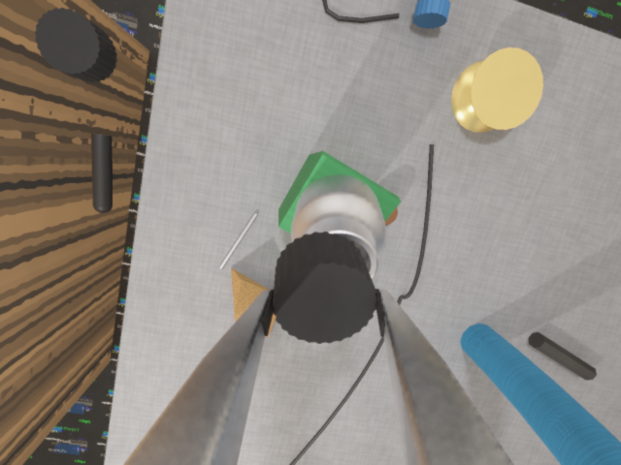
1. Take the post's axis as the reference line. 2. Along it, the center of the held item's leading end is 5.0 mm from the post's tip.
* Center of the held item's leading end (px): (320, 270)
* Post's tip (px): (338, 265)
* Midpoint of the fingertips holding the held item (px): (324, 295)
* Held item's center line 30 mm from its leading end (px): (325, 305)
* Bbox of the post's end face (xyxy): [301, 233, 376, 294]
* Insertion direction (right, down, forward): [0.07, -0.48, 0.87]
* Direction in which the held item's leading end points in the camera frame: [-0.06, -0.47, 0.88]
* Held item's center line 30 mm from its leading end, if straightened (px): (317, 305)
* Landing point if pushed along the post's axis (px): (320, 265)
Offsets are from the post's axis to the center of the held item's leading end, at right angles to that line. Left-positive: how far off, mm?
10.8 mm
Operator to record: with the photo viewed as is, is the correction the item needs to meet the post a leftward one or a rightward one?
Rightward
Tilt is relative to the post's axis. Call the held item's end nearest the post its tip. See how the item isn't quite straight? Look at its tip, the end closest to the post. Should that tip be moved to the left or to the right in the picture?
Right
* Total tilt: 7 degrees
